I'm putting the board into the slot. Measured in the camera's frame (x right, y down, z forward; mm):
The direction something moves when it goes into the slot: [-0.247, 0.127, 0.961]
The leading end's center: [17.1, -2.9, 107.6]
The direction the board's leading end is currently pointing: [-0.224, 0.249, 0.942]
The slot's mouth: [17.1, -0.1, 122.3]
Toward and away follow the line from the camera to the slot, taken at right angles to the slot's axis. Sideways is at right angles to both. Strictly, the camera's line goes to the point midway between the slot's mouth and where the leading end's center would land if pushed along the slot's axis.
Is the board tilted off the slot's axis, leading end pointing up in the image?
No
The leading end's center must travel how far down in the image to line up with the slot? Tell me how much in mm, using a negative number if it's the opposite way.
2.0
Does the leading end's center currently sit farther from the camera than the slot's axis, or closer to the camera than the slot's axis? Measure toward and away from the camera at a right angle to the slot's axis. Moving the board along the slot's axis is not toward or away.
Closer
